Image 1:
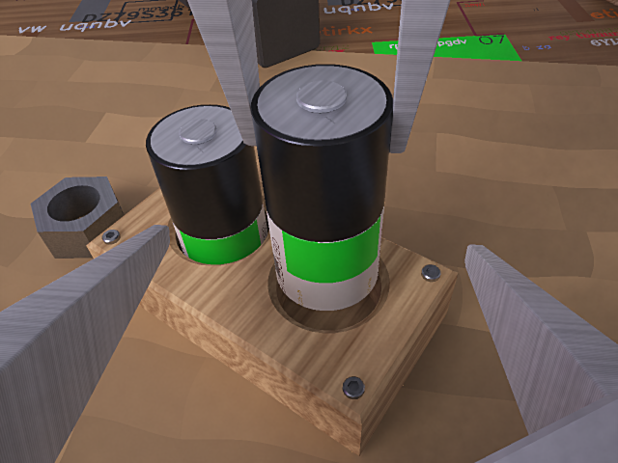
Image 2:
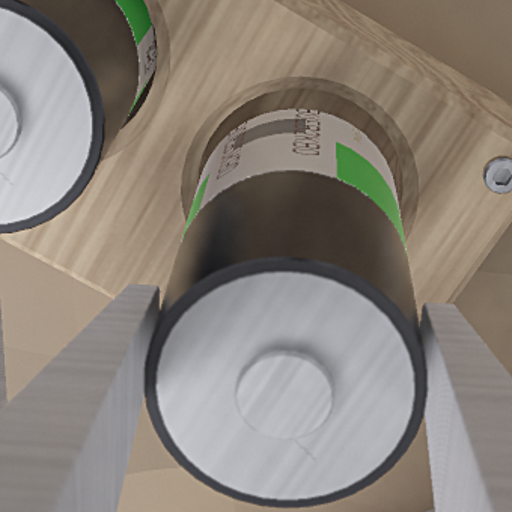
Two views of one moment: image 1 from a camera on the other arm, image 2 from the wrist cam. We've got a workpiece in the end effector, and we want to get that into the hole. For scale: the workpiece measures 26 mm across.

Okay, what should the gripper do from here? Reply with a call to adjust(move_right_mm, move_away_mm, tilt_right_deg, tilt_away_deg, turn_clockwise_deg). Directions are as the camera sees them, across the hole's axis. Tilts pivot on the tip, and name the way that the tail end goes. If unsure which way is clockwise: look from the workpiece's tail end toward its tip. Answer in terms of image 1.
adjust(0.3, -0.1, 0, 0, 0)
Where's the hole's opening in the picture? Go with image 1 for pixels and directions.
[328, 280]
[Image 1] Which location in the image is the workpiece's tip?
[327, 268]
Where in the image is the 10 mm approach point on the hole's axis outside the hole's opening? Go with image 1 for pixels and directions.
[327, 255]
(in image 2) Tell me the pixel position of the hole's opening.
[299, 194]
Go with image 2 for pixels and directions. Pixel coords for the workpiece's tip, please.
[296, 205]
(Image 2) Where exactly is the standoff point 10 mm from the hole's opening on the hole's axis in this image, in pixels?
[297, 220]
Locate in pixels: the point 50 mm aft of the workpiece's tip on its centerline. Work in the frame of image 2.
[284, 390]
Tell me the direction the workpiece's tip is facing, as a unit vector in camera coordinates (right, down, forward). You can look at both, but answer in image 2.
[0.04, -0.40, 0.92]
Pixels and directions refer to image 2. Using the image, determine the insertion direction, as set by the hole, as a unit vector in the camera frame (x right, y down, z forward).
[0.04, -0.40, 0.92]
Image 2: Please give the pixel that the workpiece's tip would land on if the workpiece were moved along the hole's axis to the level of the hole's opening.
[297, 193]
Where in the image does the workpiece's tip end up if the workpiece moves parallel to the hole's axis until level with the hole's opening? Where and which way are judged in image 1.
[327, 279]
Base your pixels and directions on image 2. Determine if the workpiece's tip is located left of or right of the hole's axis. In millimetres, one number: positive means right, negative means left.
-0.3
